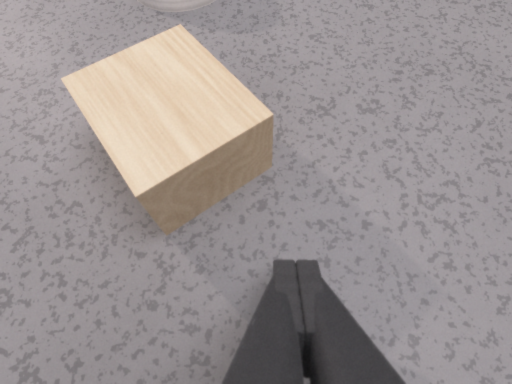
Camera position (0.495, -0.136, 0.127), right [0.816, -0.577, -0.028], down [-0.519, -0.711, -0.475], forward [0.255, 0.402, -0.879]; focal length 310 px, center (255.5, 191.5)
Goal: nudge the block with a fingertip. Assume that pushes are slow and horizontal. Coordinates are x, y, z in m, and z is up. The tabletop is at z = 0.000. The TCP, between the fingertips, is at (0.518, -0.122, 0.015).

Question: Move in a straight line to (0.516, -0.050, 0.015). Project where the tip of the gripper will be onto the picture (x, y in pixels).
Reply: (190, 150)

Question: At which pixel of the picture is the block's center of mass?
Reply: (173, 125)

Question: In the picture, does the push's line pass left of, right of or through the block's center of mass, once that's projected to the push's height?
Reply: Through it

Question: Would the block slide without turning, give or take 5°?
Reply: Yes.

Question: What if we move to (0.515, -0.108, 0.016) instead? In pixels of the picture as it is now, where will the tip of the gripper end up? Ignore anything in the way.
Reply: (264, 252)
